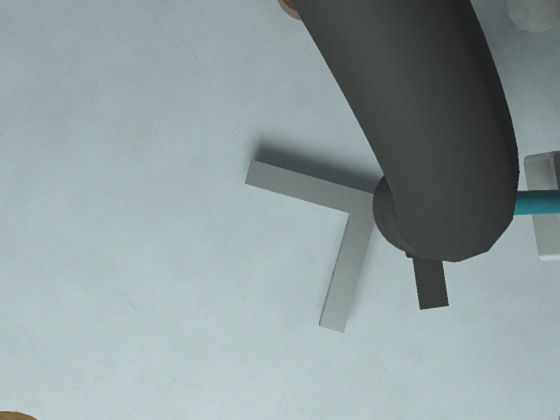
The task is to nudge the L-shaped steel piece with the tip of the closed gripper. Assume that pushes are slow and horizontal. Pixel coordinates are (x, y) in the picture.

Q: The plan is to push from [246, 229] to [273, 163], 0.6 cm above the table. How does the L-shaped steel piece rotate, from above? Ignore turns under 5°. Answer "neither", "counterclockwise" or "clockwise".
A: clockwise
